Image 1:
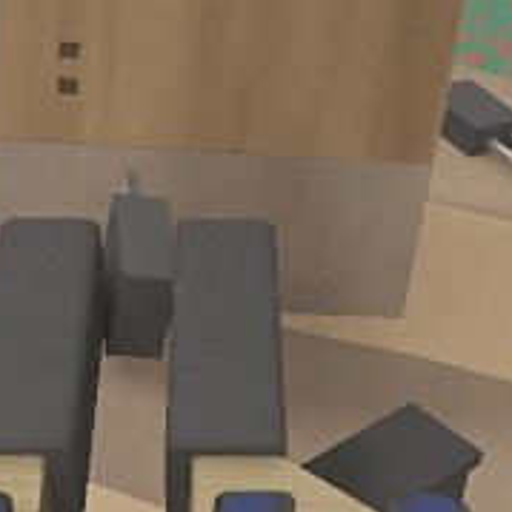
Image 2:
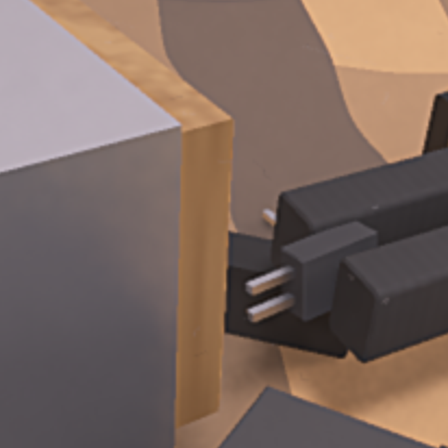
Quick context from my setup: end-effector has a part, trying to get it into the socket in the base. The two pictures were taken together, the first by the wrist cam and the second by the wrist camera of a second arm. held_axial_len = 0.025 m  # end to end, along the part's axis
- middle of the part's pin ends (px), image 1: [126, 194]
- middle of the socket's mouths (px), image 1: [68, 69]
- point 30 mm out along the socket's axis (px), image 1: [61, 198]
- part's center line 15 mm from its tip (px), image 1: [135, 266]
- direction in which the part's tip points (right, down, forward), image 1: [-0.14, -0.57, 0.81]
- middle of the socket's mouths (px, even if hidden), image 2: [192, 316]
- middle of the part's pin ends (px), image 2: [250, 302]
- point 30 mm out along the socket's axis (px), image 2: [355, 258]
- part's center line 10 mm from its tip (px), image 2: [298, 282]
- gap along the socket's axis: 15.6 mm
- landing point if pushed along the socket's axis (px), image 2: [164, 333]
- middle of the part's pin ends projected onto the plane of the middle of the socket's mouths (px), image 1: [125, 130]

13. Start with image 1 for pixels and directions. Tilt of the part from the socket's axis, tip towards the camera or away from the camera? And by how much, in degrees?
0°

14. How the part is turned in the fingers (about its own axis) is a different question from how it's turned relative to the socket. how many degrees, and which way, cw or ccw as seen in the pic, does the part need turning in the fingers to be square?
12° ccw

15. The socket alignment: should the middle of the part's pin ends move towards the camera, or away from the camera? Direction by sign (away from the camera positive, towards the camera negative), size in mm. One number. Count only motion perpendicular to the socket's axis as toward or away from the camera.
-8.4

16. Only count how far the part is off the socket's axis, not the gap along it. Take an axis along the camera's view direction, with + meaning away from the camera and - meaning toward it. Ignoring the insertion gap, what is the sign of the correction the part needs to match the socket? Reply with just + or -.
-

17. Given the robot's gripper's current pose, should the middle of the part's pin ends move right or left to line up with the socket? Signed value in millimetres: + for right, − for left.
-7.3

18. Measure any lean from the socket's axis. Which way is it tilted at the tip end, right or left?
left

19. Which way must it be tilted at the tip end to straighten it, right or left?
right

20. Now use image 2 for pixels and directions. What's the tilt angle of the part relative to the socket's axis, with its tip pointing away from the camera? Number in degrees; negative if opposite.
-3

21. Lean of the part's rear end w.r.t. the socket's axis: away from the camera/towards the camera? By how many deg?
3° away
